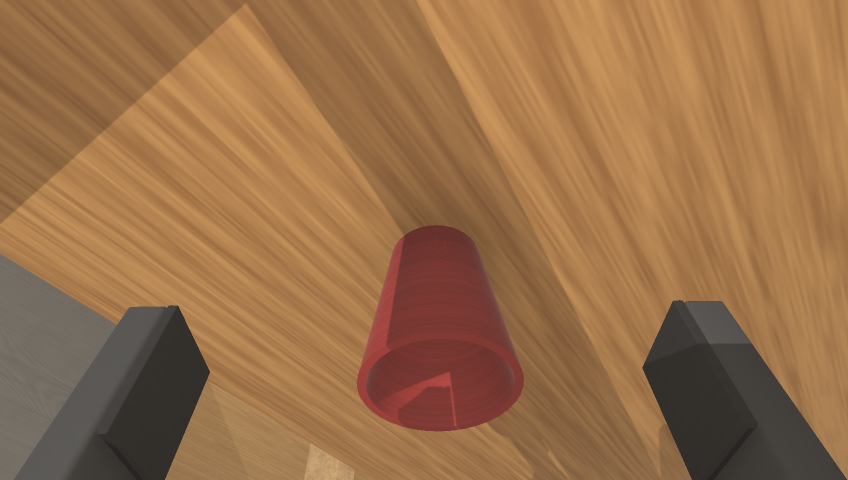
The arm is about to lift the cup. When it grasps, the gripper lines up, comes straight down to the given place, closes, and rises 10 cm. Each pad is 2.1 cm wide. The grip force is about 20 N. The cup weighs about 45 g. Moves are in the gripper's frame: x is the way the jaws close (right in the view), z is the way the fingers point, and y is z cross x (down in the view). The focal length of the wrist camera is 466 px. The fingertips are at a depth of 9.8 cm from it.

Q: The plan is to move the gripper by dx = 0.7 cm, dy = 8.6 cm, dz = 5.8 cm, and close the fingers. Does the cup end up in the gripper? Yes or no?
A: Yes

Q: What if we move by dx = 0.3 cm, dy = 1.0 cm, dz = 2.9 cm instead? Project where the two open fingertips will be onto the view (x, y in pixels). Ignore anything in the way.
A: (259, 278) and (612, 275)

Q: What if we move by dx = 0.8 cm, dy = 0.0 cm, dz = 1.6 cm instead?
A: (257, 285) and (664, 281)
